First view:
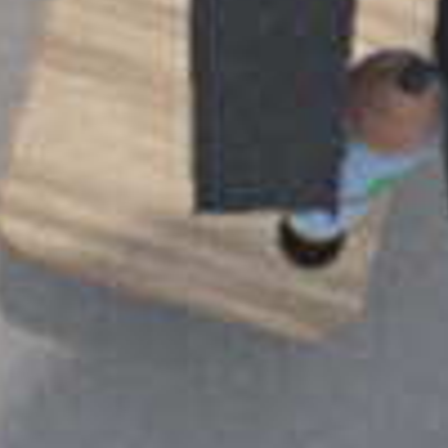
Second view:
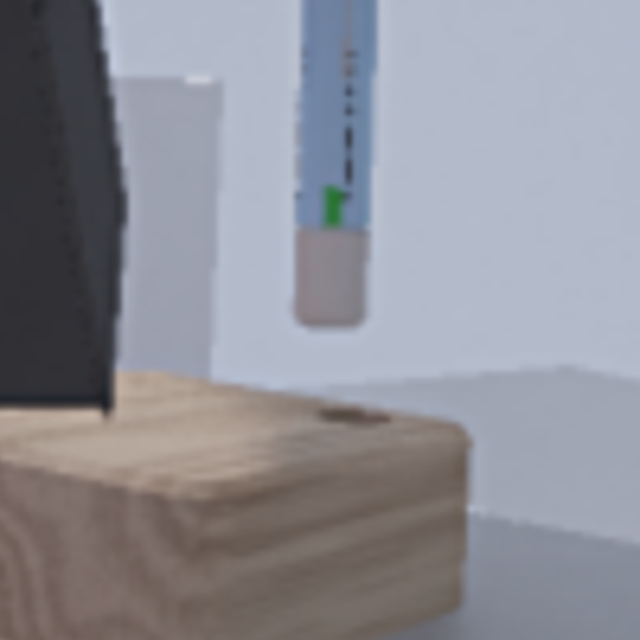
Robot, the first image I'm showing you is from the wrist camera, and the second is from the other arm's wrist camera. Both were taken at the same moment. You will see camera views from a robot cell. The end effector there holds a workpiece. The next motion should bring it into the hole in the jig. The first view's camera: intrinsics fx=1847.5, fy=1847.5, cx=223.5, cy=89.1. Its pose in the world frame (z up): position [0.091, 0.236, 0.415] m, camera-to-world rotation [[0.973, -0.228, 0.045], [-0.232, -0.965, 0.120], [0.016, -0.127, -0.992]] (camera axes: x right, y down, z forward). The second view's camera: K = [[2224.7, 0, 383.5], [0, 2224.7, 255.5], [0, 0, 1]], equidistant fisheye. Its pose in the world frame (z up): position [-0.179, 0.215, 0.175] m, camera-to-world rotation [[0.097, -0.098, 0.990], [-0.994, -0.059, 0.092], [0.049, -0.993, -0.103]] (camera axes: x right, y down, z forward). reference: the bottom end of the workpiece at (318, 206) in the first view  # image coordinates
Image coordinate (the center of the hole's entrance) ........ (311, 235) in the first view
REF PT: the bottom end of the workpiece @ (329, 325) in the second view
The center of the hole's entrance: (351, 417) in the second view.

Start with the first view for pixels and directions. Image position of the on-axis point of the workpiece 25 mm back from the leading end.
(329, 192)

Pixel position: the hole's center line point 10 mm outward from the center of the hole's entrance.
(315, 232)

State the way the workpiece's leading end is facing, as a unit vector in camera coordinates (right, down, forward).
[-0.01, 0.14, 0.99]

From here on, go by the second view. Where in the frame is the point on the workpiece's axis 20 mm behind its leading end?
(334, 176)

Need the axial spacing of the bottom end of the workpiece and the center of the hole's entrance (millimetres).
12.0

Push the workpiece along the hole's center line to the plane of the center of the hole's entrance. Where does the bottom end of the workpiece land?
(325, 413)

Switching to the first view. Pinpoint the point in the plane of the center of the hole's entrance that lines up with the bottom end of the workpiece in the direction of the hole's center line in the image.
(313, 211)

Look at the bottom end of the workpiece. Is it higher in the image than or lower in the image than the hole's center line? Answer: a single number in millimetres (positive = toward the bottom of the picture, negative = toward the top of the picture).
-3.8

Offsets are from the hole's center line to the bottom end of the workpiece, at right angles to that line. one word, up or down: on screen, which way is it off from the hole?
up

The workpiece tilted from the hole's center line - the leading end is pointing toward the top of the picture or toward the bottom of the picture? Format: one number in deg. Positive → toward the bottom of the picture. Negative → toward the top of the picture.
1

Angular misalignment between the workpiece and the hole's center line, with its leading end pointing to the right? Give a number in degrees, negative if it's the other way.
0

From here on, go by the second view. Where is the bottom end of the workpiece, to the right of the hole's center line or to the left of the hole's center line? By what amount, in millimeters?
3.5 mm left

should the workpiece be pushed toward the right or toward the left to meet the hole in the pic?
toward the right

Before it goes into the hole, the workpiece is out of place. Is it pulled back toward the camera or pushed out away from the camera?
Pushed out

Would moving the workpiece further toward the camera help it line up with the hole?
Yes
